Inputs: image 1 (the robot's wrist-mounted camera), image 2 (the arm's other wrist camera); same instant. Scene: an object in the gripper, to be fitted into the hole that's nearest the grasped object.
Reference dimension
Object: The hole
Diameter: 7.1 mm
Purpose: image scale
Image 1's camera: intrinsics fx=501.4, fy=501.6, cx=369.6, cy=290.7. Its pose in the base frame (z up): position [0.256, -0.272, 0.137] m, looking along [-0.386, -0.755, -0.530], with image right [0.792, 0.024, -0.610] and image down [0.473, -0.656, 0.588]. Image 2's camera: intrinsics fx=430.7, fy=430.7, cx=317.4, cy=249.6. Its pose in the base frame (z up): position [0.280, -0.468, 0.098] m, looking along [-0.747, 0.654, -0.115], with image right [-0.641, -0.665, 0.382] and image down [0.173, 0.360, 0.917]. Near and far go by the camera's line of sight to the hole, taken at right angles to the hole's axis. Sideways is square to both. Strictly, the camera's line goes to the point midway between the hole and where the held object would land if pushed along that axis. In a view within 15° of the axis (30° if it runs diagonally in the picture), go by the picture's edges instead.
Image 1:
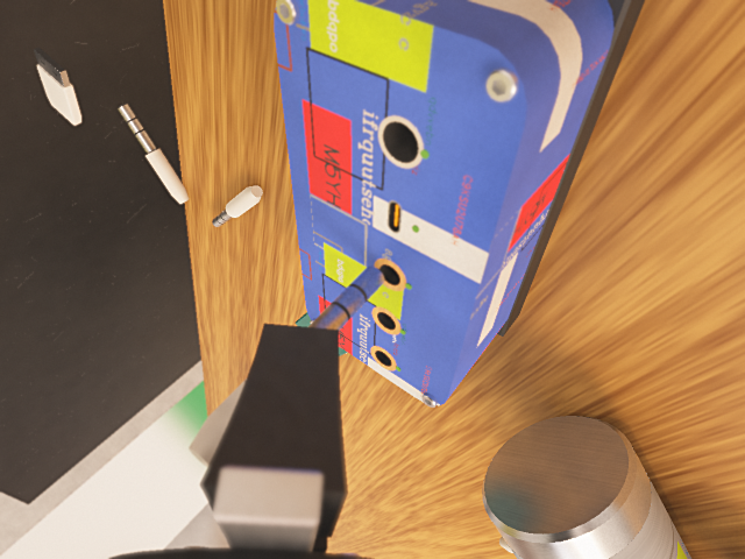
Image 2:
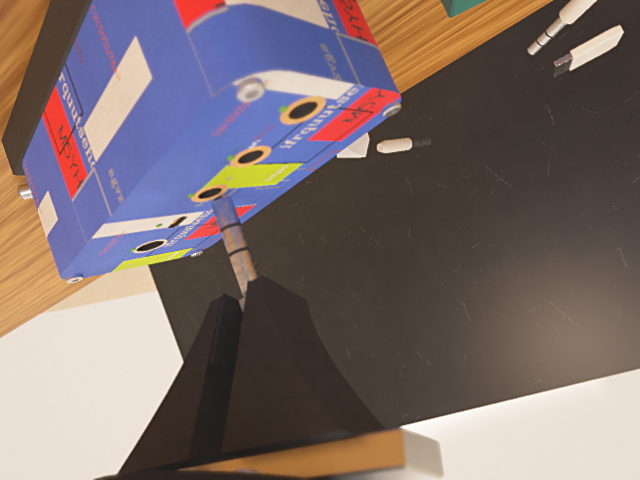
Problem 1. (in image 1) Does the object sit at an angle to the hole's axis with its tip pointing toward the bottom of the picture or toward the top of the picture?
up

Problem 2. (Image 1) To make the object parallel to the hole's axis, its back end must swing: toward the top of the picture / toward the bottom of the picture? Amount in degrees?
up, 2°

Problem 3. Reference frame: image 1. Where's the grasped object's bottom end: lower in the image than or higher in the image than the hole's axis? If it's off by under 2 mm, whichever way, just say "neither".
higher

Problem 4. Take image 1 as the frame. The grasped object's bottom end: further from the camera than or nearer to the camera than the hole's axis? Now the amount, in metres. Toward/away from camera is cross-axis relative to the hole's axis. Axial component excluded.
further, 0.0012 m

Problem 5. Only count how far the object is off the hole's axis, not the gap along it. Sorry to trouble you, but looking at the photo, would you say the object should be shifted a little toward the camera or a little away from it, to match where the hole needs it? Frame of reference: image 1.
toward
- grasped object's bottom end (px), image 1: [377, 273]
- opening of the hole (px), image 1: [390, 275]
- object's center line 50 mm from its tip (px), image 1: [248, 407]
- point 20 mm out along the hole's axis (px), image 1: [343, 319]
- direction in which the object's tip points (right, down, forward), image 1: [0.58, -0.61, 0.54]
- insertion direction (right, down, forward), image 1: [0.61, -0.59, 0.53]
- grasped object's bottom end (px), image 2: [220, 198]
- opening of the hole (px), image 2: [209, 193]
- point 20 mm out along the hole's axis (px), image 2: [235, 257]
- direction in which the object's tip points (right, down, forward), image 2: [-0.36, -0.92, 0.15]
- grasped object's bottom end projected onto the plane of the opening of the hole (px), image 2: [218, 192]
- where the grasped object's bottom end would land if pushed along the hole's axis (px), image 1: [381, 269]
